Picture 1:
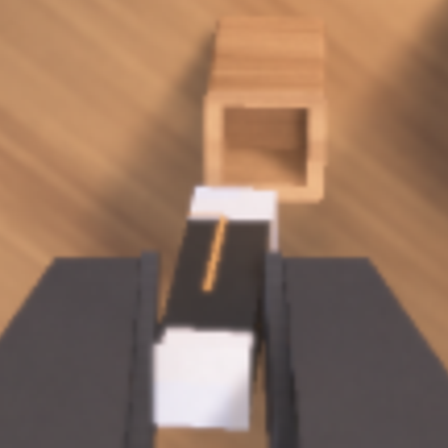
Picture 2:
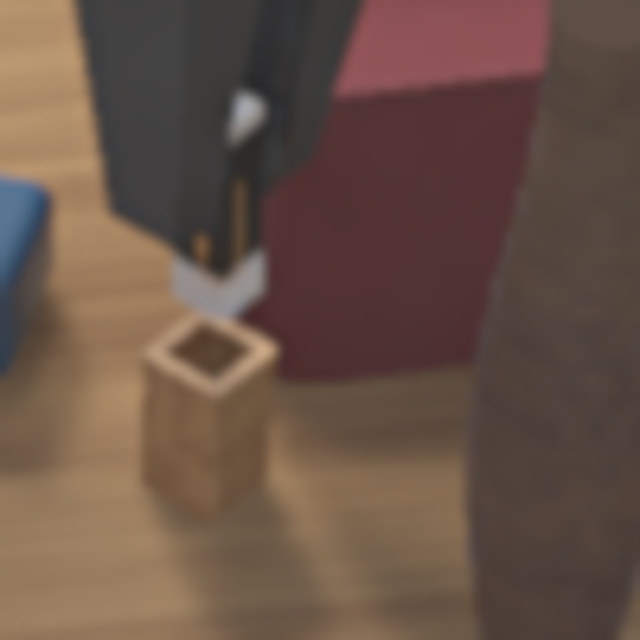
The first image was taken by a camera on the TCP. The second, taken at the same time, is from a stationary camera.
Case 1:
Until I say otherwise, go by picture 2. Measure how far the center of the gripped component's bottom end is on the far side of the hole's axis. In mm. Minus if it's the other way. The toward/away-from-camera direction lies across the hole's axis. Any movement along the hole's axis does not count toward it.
-3.7

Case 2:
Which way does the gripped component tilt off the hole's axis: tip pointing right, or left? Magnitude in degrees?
right, 2.5 degrees

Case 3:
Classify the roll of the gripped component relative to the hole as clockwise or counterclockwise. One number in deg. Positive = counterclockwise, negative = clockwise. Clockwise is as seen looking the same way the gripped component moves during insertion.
0.0

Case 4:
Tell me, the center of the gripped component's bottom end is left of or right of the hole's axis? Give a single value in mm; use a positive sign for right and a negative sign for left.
0.7
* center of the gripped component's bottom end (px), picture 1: [236, 224]
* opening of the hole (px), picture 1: [265, 146]
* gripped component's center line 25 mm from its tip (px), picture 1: [208, 357]
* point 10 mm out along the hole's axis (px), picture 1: [263, 189]
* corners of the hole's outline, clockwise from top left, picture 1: [222, 106], [309, 108], [307, 185], [222, 184]
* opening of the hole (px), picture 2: [209, 350]
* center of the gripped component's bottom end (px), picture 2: [217, 293]
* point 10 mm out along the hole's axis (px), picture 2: [212, 288]
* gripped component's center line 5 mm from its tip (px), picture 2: [217, 262]
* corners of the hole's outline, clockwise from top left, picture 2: [160, 352], [204, 318], [258, 349], [214, 383]
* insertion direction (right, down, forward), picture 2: [-0.02, 0.88, 0.48]
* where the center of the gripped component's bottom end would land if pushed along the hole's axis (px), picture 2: [213, 370]
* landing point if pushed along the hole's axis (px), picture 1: [240, 170]

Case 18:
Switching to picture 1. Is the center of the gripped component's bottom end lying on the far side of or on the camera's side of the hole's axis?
far side

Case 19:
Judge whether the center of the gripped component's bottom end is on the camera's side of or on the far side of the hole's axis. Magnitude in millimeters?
far side, 2.9 mm
